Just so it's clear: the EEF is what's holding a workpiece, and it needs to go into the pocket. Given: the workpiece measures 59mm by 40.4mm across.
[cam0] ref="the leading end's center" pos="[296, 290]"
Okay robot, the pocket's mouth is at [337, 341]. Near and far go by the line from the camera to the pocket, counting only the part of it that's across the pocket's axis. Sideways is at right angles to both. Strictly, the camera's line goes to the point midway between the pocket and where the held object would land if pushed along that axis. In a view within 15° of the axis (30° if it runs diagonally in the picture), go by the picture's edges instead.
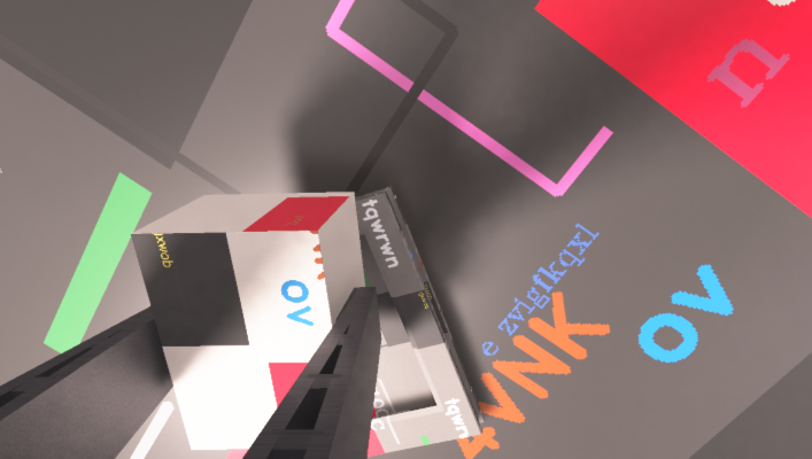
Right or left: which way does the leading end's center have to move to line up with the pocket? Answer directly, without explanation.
Right
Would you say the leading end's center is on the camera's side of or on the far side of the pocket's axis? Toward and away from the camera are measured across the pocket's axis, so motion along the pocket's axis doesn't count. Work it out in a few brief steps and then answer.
Leading end at [296, 290], pocket at [337, 341]
Gap along the axis ≈ 12.1 mm
Pushed straight in, it lands at [315, 271]
Its miss has a component of 44.5 px towards the camera
Scale that way ≈ 2.63 px/mm
Offset = 44.5 / 2.63 = 16.9 mm
=> Camera's side
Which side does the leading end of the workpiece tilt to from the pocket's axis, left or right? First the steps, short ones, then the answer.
Leading end at [296, 290]
20 mm back along its center line: [261, 333]
If it were straight, that would be at [255, 331]
The difference has a component of 5.8 px right
At about 4.15 px/mm, that's 5.8 / 4.15 = 1.4 mm
Its rear end leans asin(1.4 / 20) = 4° that way, so its leading end points left
=> Left
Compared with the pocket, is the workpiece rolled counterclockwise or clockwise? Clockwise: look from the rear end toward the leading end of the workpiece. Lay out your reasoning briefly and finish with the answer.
Across its leading end, its midline runs from [226, 291] to [365, 289]
Matched to the pocket, that would run from [233, 309] to [360, 271]
So it's rolled about 17° clockwise
=> Clockwise
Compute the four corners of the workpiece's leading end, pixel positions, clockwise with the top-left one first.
[205, 194], [354, 191], [376, 374], [245, 376]
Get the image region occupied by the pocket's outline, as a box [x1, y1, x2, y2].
[232, 235, 436, 433]
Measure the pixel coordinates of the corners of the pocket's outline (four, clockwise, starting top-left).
[232, 272], [363, 235], [436, 407], [315, 433]
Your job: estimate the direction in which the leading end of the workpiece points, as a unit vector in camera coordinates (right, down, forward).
[0.02, -0.30, 0.95]
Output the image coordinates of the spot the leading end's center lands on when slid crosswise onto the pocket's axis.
[321, 366]
